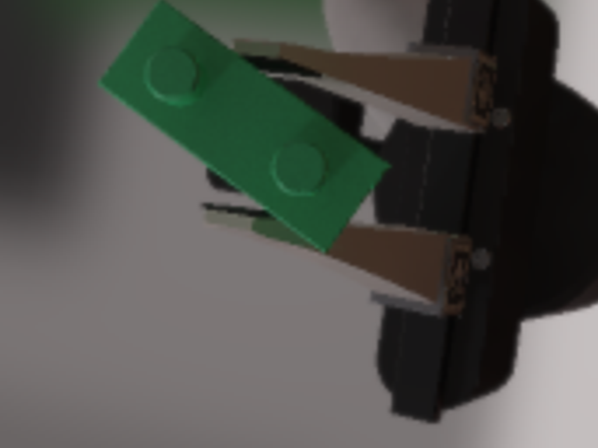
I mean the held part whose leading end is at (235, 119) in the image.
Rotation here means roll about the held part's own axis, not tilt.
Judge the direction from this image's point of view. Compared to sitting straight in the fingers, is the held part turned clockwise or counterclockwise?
Clockwise
